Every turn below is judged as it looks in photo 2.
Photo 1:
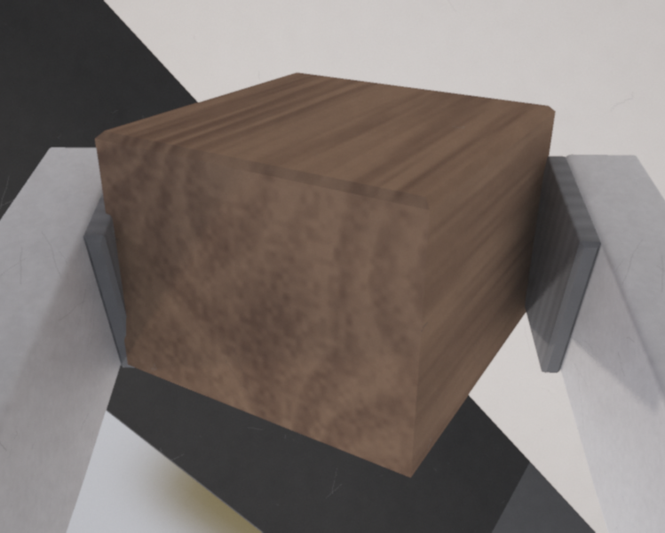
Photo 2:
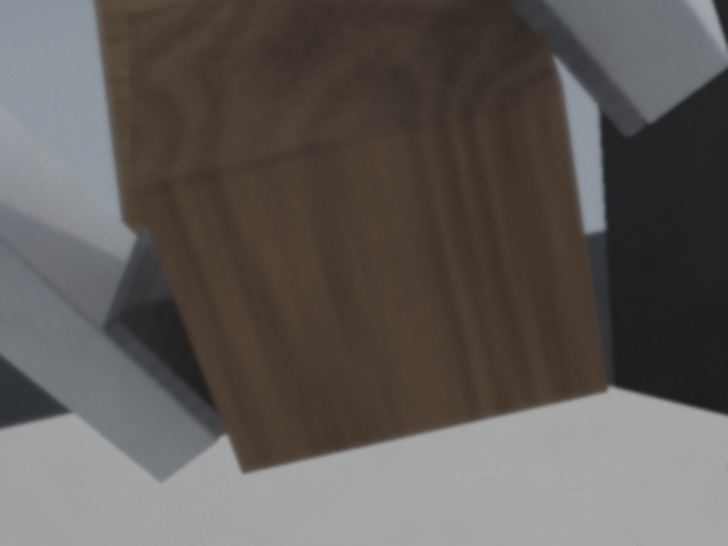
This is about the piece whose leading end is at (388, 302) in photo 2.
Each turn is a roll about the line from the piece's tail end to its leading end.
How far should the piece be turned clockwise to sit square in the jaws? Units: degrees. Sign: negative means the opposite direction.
-30
